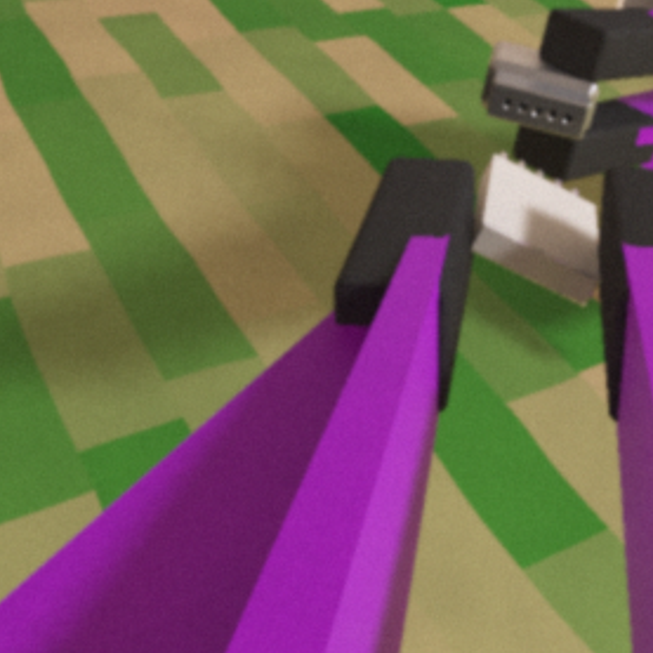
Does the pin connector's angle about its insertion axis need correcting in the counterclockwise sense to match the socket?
Yes.
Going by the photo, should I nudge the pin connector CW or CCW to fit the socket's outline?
Nudge it 14° CCW.
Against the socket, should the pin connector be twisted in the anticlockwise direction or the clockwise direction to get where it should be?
anticlockwise
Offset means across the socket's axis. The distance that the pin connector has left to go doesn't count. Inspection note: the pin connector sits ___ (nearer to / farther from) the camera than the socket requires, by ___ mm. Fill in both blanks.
Nearer to, 4.3 mm
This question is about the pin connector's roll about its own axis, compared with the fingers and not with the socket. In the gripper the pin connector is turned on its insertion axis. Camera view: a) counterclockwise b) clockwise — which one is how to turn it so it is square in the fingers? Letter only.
a
